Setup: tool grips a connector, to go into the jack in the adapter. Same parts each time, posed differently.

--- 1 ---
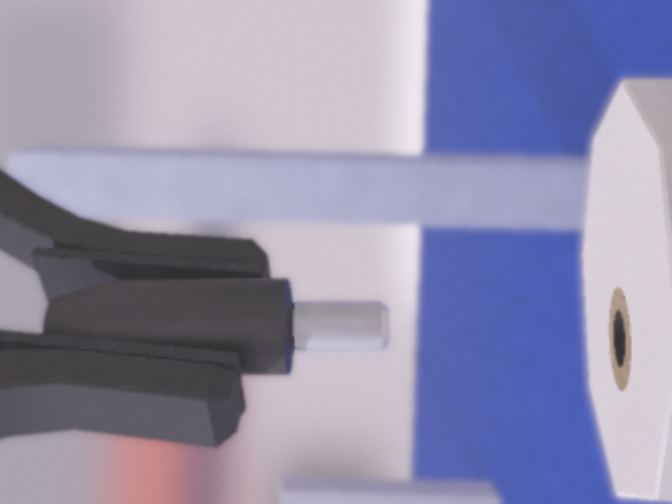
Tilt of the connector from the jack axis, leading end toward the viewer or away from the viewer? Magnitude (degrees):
2° away
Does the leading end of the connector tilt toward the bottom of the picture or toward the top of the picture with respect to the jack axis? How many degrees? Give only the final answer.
4° up
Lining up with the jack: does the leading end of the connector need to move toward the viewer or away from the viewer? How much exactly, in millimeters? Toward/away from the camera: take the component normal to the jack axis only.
4.2 mm away
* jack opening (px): [619, 338]
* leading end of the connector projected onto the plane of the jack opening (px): [628, 339]

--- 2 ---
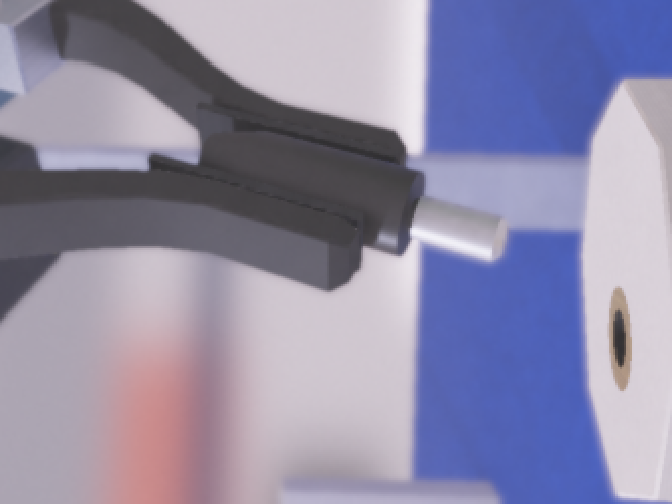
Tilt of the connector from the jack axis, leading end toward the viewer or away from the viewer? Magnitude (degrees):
10° toward
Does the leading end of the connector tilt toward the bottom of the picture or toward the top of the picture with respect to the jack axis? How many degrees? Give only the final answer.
15° down
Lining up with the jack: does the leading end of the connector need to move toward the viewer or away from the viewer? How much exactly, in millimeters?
1.1 mm toward
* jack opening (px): [619, 338]
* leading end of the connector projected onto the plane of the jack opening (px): [615, 244]

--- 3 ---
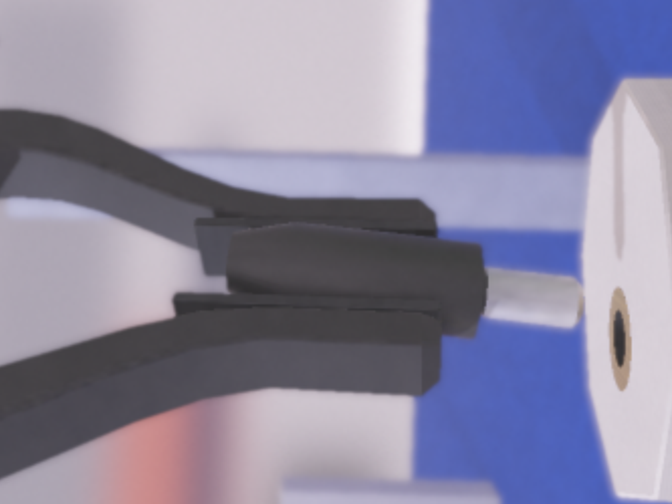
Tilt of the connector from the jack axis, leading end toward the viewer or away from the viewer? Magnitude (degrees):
5° away
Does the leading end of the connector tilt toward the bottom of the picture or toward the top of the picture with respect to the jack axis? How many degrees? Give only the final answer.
4° down
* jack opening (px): [619, 338]
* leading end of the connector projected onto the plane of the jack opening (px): [620, 305]

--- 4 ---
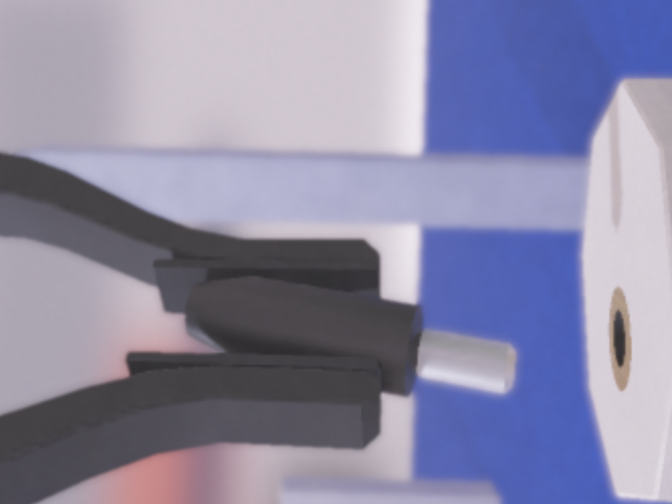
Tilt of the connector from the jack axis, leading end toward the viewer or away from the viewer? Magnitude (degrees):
7° toward
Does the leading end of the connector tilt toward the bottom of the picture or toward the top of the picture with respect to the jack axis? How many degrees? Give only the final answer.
7° down
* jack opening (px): [619, 338]
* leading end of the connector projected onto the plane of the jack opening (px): [619, 377]

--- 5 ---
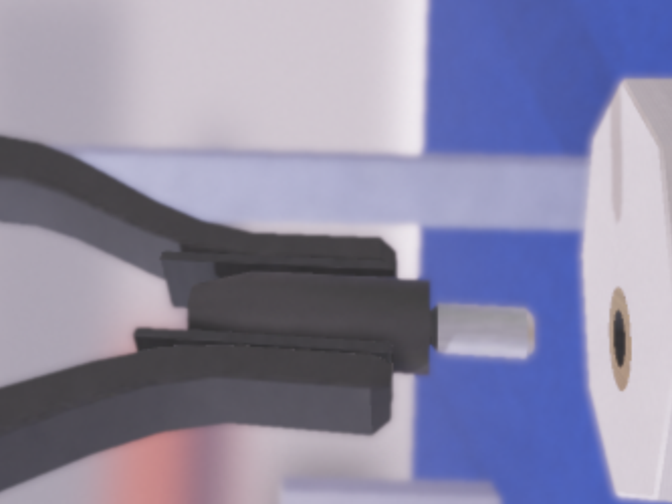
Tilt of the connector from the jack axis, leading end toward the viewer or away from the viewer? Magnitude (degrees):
0°
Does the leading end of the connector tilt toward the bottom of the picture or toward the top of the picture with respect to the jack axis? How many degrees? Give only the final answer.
0°
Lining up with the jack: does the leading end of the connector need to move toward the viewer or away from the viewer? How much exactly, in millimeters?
0.0 mm
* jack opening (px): [619, 338]
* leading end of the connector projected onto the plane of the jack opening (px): [619, 338]

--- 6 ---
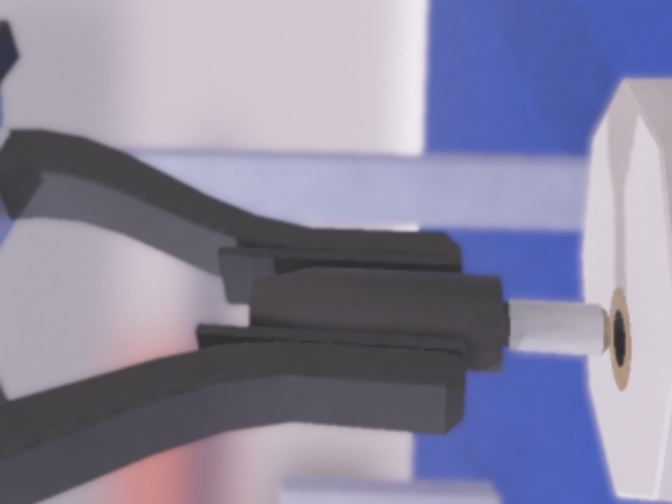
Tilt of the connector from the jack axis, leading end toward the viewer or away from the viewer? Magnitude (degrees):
0°
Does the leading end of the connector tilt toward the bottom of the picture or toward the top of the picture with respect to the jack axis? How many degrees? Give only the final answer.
0°
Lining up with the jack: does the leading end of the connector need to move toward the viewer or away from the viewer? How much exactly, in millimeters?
0.9 mm away
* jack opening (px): [619, 338]
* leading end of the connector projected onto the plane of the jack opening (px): [621, 330]

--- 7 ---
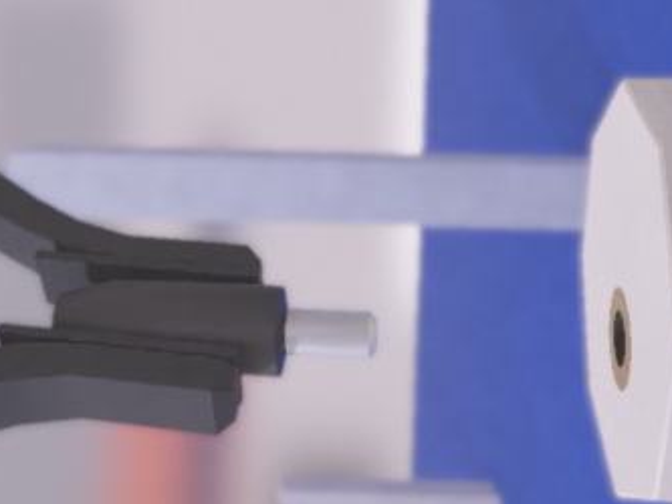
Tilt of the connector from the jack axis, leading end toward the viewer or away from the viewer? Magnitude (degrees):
1° away
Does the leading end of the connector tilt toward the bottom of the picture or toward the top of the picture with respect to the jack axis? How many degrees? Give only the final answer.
1° up
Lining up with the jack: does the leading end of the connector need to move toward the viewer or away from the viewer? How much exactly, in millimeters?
1.4 mm toward
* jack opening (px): [619, 338]
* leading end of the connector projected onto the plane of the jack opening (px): [617, 350]

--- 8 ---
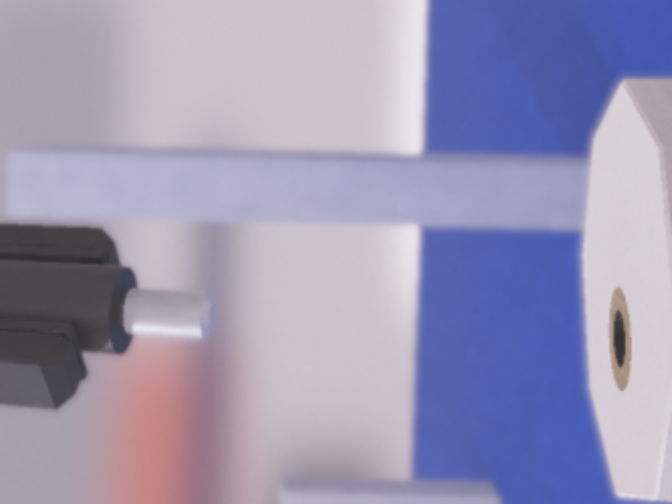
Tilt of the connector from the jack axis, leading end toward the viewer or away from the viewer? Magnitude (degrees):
0°
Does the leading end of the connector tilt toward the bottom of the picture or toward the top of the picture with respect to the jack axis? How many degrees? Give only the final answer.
0°
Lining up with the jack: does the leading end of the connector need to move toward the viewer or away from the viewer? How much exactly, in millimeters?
0.2 mm toward
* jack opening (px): [619, 338]
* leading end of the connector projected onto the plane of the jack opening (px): [619, 340]
